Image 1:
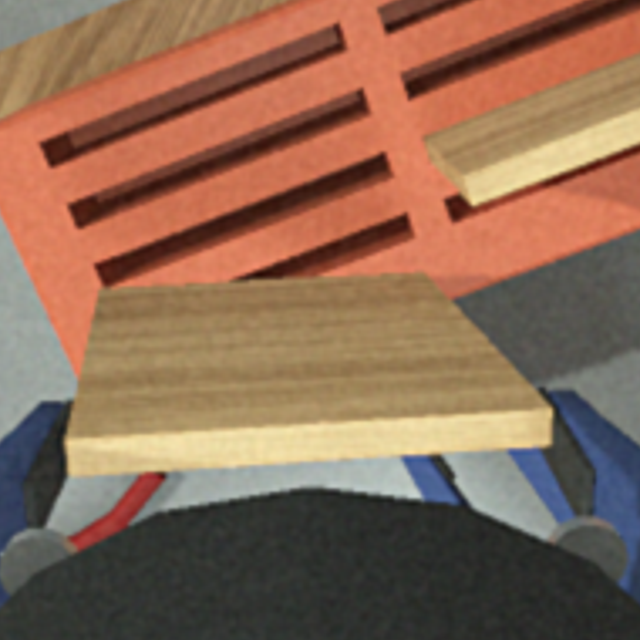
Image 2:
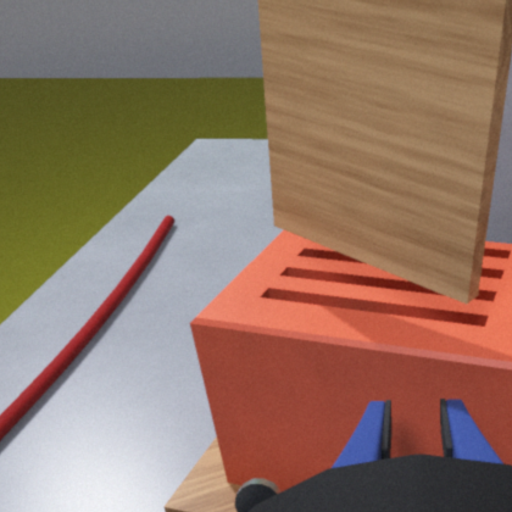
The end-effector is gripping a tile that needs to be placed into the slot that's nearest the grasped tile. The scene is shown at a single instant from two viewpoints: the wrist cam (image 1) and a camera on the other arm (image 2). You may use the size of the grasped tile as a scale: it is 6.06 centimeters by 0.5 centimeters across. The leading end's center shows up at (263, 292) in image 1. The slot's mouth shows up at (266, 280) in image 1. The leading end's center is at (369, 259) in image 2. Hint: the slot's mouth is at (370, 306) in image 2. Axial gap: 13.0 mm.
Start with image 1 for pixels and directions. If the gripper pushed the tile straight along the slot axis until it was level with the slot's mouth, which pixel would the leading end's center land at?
(263, 275)

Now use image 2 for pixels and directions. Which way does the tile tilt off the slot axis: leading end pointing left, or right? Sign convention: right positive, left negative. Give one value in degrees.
-4

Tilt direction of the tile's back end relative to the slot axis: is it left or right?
right

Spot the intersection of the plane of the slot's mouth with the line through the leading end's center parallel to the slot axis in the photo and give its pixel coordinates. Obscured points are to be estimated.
(371, 303)

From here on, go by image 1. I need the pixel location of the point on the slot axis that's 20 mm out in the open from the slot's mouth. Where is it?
(267, 307)

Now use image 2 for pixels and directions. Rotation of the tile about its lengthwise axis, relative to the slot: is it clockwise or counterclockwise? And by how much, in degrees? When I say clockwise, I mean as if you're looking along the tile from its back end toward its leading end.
20° clockwise

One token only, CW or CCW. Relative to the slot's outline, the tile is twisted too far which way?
CW

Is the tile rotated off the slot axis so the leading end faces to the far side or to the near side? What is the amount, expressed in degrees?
3° to the far side

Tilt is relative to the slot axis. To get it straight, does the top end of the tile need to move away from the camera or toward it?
Away

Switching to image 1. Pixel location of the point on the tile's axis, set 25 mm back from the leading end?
(276, 329)

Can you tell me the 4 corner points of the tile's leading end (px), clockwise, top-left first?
(98, 287), (423, 271), (423, 296), (100, 314)

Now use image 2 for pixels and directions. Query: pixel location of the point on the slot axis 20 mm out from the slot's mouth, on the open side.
(367, 235)

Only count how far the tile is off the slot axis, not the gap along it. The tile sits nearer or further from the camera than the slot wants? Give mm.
Further, 1.2 mm.

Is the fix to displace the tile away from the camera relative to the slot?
No

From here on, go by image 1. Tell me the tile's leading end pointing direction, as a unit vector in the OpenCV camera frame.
[-0.10, -0.28, 0.95]

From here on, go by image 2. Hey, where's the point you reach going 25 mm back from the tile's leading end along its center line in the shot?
(371, 162)

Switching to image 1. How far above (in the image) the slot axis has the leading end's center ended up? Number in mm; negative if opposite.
+1.0

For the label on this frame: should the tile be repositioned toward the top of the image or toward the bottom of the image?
Bottom
